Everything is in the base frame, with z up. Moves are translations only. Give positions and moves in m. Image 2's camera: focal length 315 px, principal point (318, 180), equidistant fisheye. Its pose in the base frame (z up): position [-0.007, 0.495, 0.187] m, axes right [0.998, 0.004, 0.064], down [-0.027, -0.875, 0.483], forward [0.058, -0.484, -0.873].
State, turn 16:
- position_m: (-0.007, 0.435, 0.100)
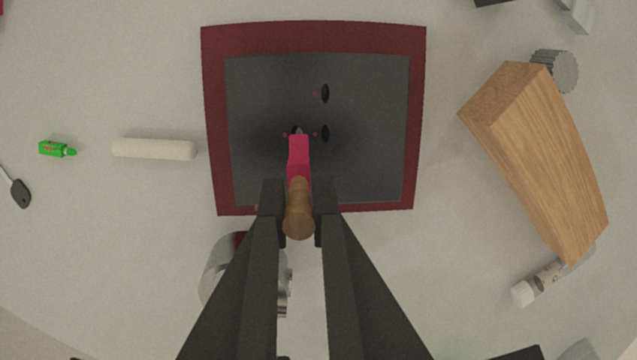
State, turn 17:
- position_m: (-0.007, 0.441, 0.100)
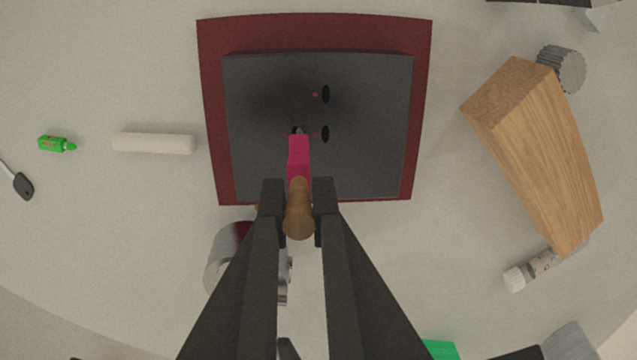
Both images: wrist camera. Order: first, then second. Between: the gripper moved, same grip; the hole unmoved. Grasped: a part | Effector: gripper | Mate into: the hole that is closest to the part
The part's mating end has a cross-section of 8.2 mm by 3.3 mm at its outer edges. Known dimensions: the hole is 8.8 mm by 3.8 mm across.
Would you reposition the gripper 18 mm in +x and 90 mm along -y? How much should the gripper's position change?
(0.018, -0.090, 0.000)
